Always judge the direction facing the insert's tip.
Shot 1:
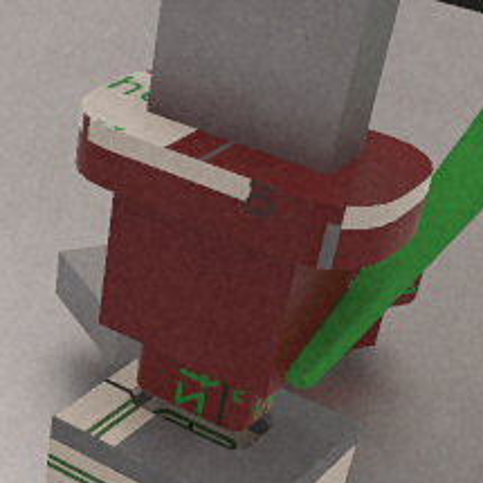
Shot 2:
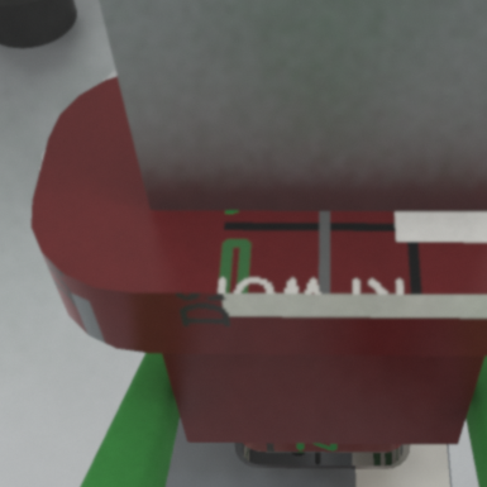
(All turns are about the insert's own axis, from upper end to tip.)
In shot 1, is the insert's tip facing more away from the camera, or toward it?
Away
